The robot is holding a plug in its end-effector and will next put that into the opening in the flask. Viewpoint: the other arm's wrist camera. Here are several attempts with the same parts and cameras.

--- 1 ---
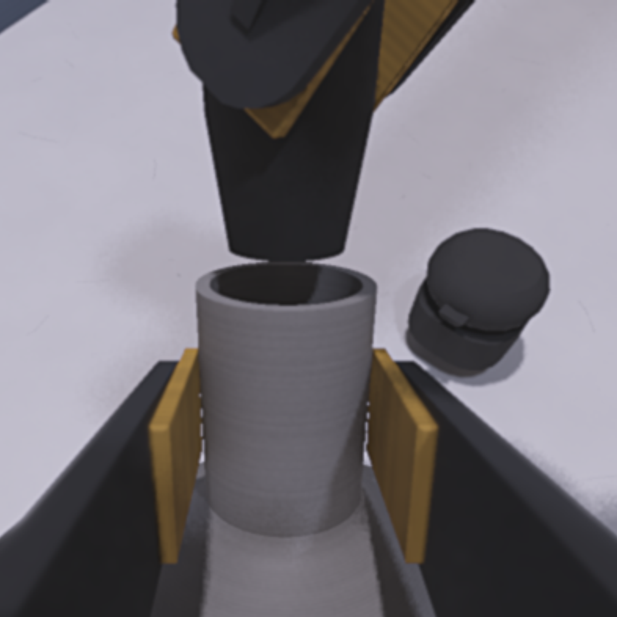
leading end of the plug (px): x=286, y=248
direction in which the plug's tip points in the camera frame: [0.00, 0.90, 0.43]

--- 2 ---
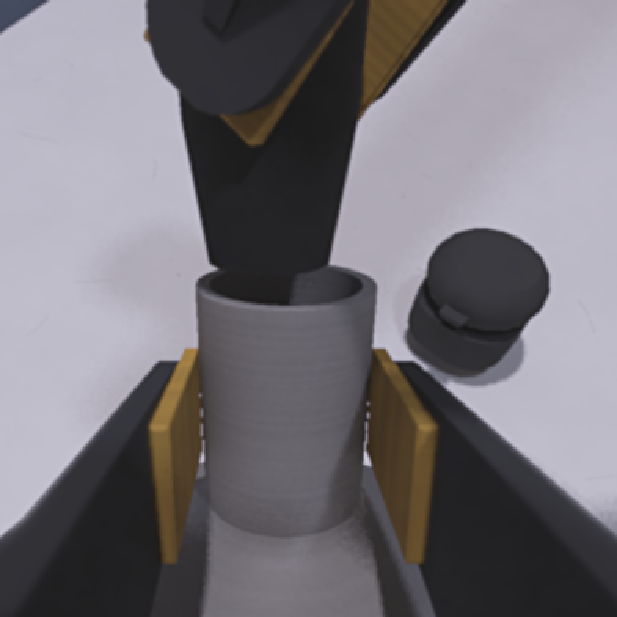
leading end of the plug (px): x=269, y=260
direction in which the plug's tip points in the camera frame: [0.00, 0.90, 0.43]

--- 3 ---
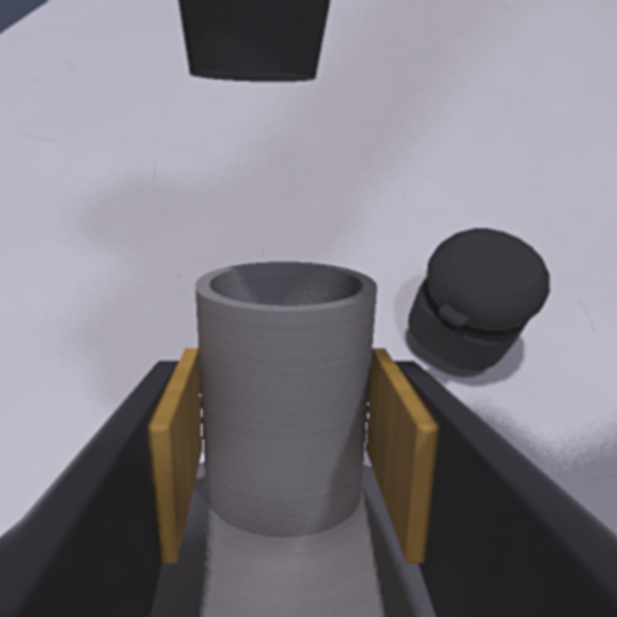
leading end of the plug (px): x=252, y=77
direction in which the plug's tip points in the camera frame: [-0.03, 0.92, 0.39]

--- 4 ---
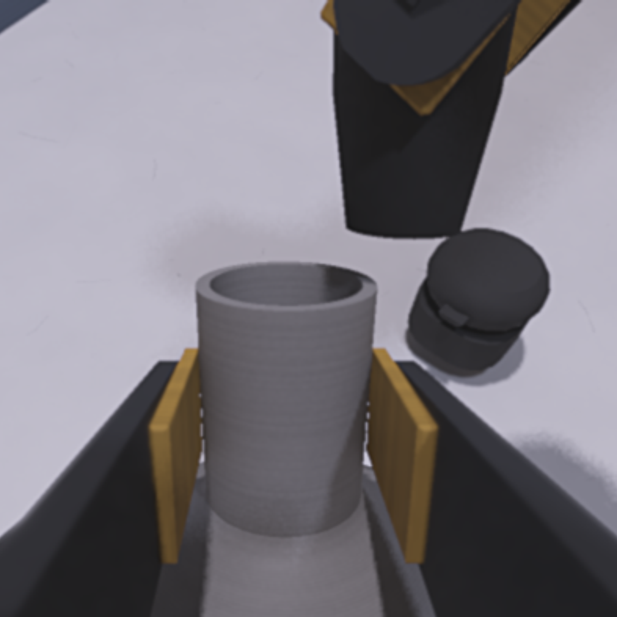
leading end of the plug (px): x=402, y=228
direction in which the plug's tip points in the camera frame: [0.00, 0.90, 0.43]

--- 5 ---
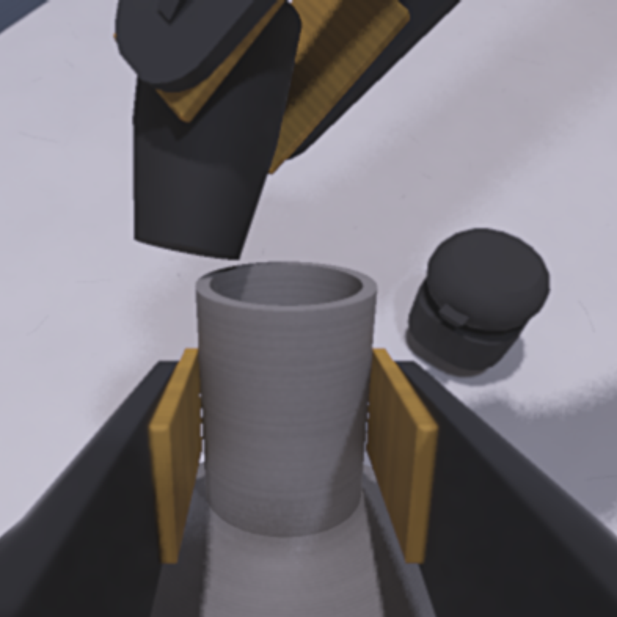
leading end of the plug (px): x=187, y=250
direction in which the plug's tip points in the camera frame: [-0.17, 0.98, 0.13]

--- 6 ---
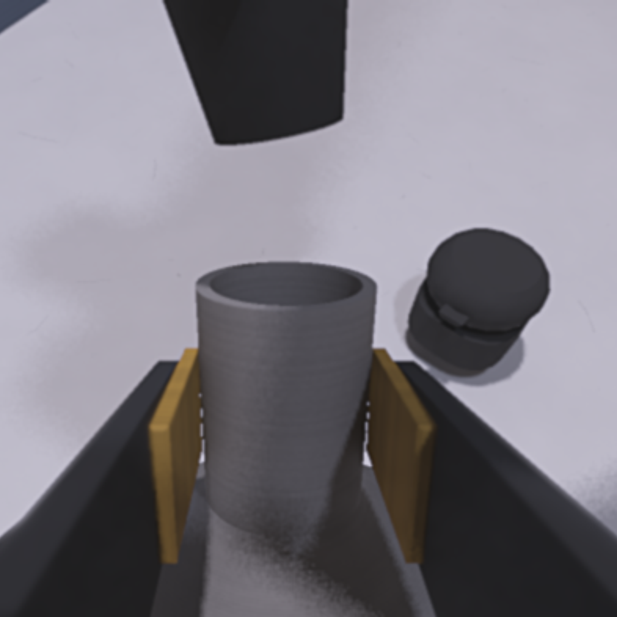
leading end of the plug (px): x=278, y=129
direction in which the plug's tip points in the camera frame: [0.18, 0.85, 0.50]

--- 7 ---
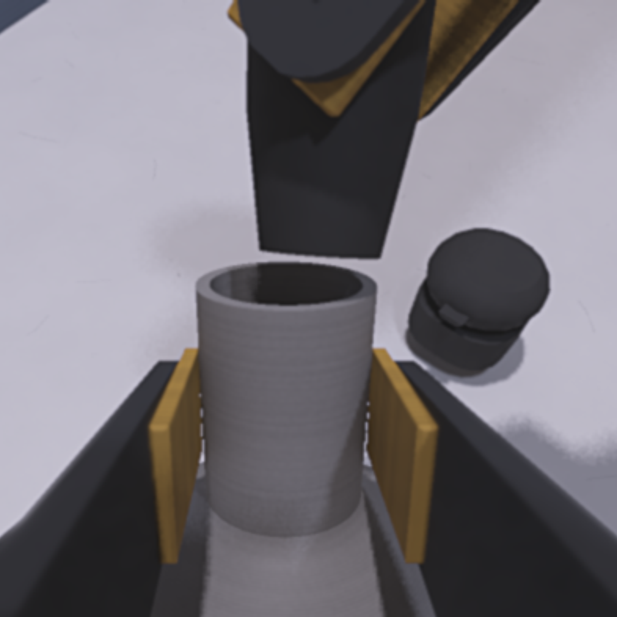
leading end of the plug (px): x=319, y=254
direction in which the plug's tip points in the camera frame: [-0.06, 0.96, 0.27]

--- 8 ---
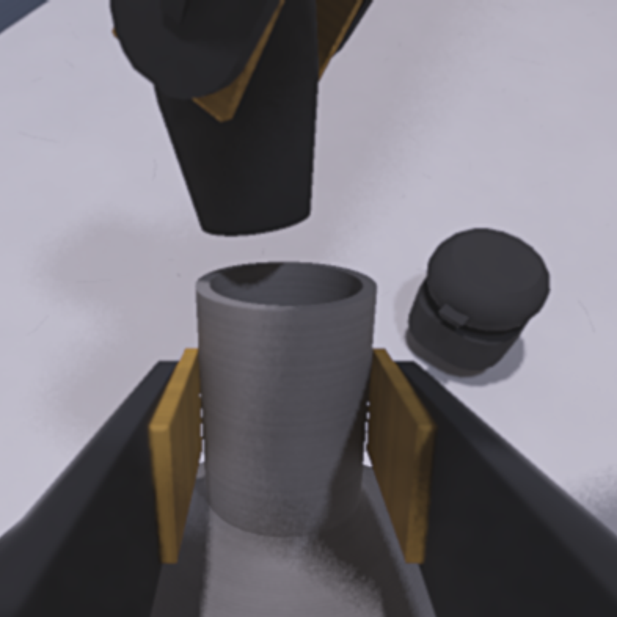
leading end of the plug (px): x=255, y=219
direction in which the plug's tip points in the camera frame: [0.13, 0.85, 0.50]
